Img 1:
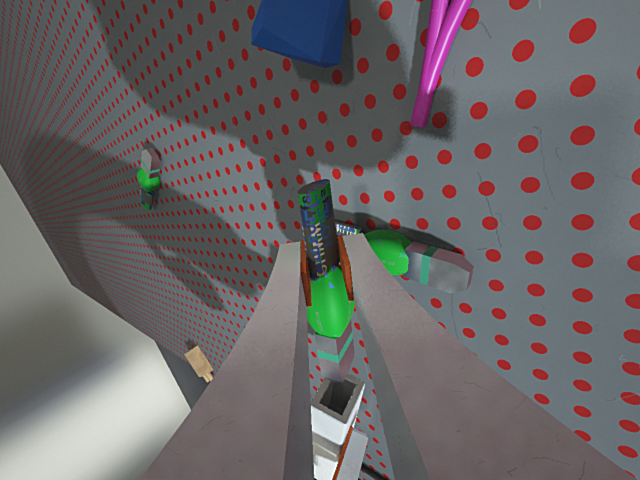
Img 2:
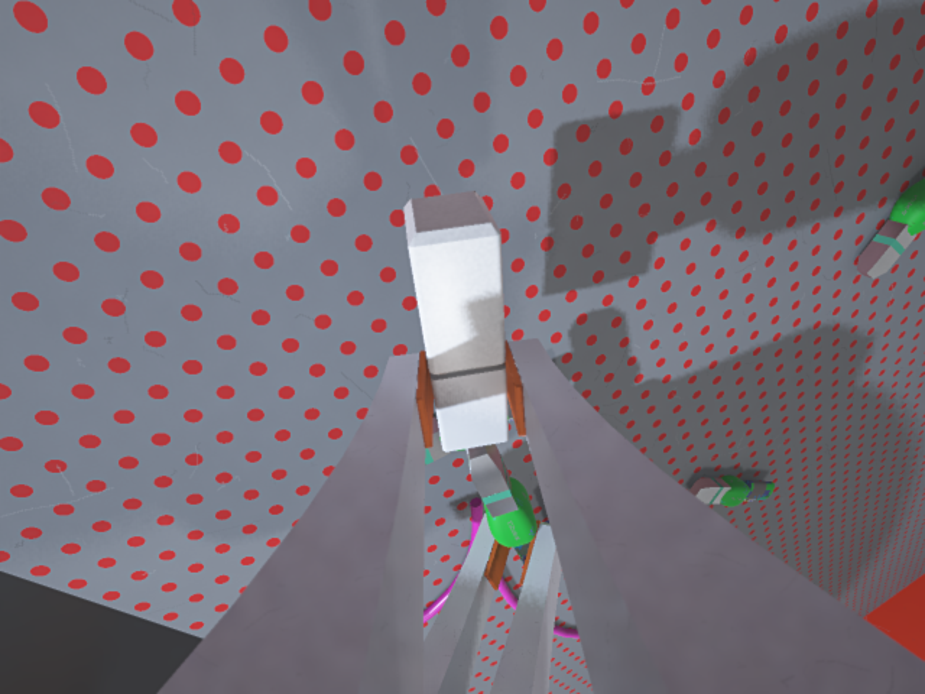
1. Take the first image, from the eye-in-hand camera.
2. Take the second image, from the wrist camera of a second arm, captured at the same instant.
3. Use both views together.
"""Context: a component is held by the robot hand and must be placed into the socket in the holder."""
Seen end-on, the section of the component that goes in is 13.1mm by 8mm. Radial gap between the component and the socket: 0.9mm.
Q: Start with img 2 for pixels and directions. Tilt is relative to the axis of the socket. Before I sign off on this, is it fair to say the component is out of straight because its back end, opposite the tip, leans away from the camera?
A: Yes

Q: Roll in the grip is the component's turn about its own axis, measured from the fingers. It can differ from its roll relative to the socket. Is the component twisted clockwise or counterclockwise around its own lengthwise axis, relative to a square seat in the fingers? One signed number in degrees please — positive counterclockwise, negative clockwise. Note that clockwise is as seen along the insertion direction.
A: -30

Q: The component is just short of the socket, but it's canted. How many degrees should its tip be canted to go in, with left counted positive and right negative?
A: -14°

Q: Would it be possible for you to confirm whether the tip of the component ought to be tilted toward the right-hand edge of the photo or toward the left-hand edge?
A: It ought to be tilted toward the right-hand edge.

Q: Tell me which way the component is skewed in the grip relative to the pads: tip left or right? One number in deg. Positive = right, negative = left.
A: 0
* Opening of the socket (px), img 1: [338, 392]
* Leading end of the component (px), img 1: [339, 374]
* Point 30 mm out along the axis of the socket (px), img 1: [348, 342]
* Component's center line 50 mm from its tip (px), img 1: [324, 261]
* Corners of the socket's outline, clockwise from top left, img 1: [335, 373], [356, 384], [342, 414], [319, 402]
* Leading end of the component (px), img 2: [476, 445]
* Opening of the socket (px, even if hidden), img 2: [469, 416]
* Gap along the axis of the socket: 11 mm
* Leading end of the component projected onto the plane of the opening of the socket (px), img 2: [473, 416]
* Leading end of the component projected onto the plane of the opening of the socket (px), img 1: [336, 392]

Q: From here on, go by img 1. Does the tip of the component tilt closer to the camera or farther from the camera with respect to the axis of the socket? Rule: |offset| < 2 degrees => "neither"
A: Closer

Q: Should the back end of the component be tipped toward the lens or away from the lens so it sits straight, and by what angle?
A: Toward the lens, 4°
